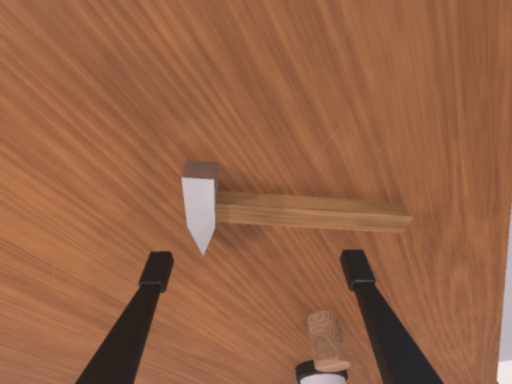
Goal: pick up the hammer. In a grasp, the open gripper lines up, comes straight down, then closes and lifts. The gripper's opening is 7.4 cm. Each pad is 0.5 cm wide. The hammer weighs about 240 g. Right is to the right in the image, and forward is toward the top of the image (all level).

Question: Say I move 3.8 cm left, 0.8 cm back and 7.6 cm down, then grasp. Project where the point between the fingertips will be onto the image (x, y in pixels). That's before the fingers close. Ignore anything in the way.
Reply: (201, 172)

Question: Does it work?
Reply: Yes.

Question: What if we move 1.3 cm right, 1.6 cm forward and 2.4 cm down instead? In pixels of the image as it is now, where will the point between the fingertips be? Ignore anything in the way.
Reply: (283, 191)

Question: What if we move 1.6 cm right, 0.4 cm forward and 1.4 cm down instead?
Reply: (289, 225)

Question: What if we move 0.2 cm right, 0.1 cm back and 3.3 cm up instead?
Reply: (264, 335)
